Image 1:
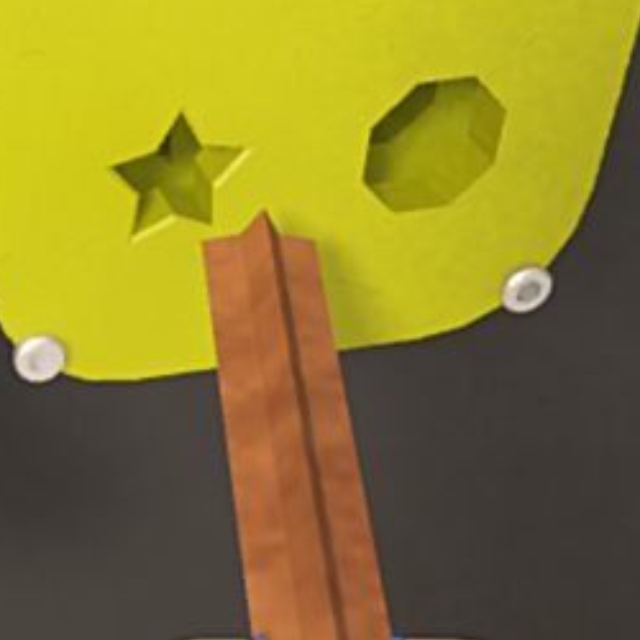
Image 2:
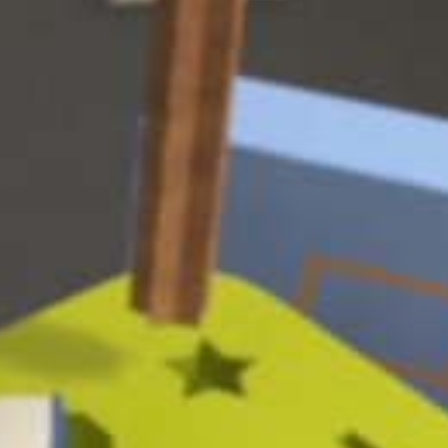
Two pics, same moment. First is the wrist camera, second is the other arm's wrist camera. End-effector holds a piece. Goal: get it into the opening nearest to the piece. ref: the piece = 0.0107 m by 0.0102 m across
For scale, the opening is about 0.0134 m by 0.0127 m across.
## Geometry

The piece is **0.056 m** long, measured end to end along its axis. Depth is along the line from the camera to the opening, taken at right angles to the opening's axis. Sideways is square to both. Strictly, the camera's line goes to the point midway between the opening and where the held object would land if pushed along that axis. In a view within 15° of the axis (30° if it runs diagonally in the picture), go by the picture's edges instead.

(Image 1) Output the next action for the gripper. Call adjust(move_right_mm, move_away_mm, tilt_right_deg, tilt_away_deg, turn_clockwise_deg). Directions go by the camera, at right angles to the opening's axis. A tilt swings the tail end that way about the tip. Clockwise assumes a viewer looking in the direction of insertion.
adjust(-2.5, -5.6, 16, -4, -1)

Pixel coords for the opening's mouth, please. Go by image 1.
x=178, y=181

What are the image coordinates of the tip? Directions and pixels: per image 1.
x=254, y=250

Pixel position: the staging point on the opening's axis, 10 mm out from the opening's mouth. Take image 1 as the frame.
x=209, y=231

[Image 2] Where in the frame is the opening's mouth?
x=208, y=368

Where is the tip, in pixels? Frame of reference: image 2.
x=170, y=317

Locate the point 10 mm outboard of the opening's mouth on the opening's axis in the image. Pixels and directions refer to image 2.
x=217, y=308

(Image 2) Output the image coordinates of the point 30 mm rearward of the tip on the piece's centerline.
x=193, y=83

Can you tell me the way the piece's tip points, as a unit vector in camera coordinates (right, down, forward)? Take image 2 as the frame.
[-0.07, 0.92, 0.40]

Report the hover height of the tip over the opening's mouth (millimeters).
8.8 mm

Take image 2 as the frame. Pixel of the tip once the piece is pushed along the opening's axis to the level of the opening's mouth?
x=163, y=369

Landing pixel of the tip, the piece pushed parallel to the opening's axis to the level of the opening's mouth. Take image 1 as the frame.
x=225, y=205

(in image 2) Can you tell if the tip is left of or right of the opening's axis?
left

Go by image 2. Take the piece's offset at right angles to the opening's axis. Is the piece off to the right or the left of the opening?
It's off to the left.
